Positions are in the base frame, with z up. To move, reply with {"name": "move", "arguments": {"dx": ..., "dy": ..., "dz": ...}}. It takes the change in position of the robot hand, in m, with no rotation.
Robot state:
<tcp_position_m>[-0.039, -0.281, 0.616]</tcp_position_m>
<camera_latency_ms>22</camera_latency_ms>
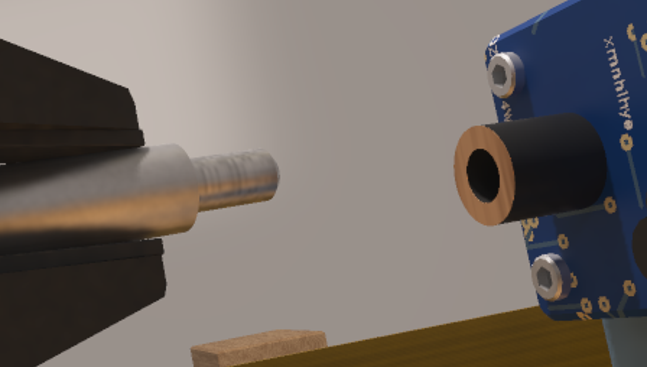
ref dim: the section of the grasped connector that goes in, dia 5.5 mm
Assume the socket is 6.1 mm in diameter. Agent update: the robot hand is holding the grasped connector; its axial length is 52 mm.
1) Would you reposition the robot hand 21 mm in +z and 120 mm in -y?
{"name": "move", "arguments": {"dx": 0.000, "dy": -0.120, "dz": 0.021}}
